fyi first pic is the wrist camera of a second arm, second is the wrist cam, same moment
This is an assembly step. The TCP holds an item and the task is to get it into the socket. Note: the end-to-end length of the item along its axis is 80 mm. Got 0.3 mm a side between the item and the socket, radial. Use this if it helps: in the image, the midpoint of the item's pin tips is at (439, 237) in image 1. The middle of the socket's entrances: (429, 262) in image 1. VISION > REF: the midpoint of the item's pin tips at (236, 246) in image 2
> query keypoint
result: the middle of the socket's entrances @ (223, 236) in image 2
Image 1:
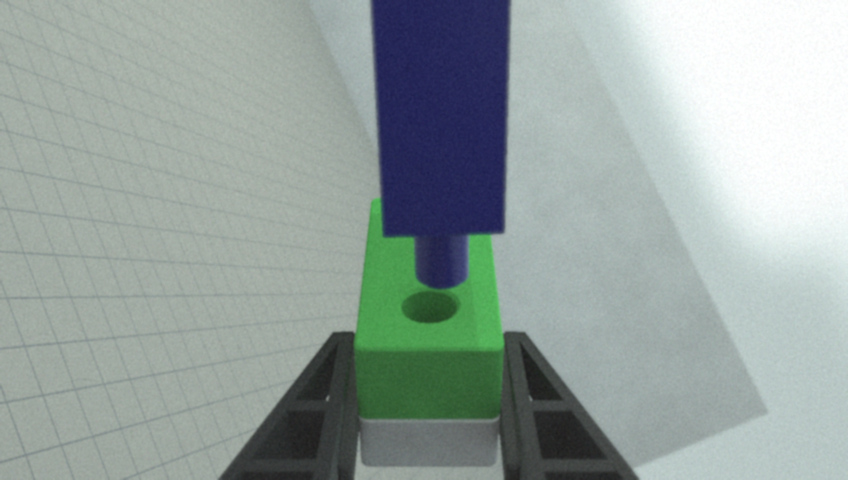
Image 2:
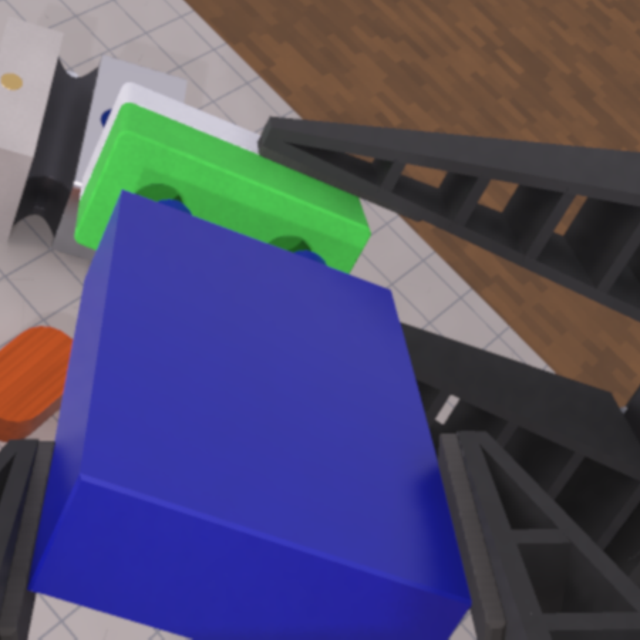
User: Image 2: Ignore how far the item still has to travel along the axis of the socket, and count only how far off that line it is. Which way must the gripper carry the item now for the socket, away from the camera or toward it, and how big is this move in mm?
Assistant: Away from the camera, 0.7 mm.

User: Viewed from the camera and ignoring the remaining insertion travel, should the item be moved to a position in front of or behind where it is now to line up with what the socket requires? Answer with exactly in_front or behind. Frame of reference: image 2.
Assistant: behind

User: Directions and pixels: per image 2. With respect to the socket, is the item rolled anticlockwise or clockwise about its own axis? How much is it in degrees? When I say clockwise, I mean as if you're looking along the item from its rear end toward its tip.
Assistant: anticlockwise, 2°

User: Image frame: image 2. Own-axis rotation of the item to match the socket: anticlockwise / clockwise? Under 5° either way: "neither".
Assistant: neither

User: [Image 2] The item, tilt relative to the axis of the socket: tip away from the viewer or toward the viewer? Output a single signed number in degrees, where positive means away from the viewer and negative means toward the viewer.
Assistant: 0

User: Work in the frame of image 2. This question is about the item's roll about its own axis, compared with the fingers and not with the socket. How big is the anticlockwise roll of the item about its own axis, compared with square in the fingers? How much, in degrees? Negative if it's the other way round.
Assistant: -24

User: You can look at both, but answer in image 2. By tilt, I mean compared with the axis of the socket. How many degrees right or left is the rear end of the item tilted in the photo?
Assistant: 2° left.

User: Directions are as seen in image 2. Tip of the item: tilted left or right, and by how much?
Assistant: Right by 2°
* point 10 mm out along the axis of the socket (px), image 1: (429, 209)
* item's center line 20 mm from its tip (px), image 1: (437, 120)
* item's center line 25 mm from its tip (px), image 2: (240, 325)
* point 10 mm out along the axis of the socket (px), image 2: (226, 264)
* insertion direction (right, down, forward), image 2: [-0.05, -0.47, 0.88]
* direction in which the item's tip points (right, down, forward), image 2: [-0.01, -0.48, 0.88]
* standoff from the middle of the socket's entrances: 5.6 mm
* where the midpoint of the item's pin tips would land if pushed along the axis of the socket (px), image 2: (234, 231)
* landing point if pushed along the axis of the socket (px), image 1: (438, 266)
